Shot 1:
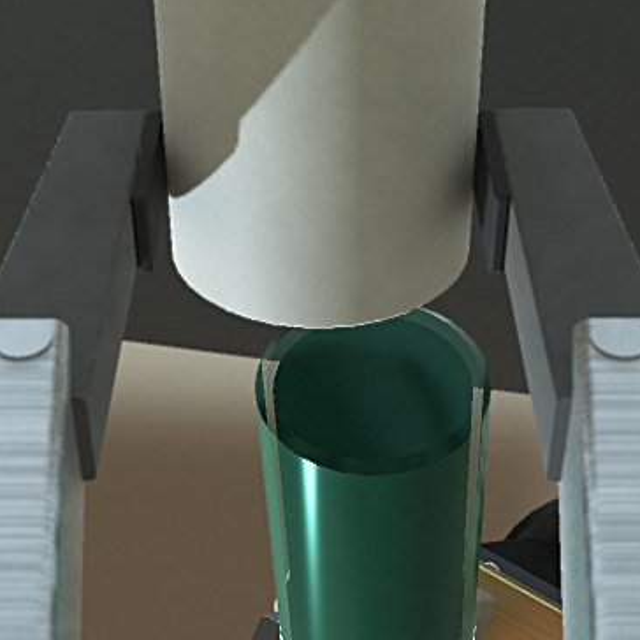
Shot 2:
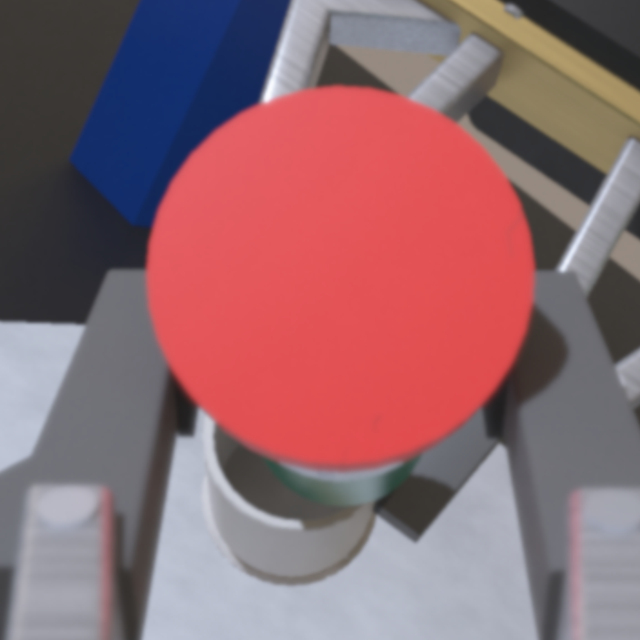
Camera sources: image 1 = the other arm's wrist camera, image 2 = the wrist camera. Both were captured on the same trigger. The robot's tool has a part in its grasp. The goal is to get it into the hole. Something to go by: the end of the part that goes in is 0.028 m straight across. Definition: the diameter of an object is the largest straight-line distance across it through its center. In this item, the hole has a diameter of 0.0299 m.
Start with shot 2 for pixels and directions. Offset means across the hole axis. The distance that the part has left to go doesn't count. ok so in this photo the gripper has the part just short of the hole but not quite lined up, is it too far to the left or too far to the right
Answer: too far to the right

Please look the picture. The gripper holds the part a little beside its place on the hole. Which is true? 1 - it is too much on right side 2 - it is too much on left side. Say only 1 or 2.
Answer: 1

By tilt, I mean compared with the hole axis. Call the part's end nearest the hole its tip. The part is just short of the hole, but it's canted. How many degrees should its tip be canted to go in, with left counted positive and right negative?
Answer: +2.4°

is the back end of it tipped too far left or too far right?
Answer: left

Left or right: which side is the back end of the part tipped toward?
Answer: Left

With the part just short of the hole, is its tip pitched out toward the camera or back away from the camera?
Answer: Back away from the camera

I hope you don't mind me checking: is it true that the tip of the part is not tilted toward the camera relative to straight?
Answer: Yes

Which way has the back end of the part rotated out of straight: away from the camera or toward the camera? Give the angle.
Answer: Toward the camera, 9.5°

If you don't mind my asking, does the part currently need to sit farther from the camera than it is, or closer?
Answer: farther

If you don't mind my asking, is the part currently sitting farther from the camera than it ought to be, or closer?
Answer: closer

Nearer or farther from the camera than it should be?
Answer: nearer
